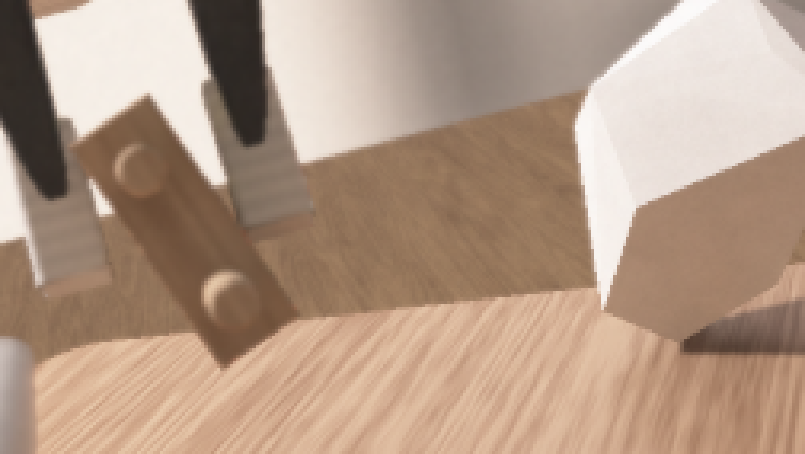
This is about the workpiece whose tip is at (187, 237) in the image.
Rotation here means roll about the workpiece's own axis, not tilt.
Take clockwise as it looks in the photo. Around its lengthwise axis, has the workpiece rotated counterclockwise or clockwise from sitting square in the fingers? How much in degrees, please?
counterclockwise, 19 degrees

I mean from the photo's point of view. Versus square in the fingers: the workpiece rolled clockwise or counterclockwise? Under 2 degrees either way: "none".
counterclockwise

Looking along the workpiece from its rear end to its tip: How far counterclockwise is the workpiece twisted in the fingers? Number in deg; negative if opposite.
-19

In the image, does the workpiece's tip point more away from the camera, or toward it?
toward

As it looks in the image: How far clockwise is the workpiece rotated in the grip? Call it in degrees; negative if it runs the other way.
-19
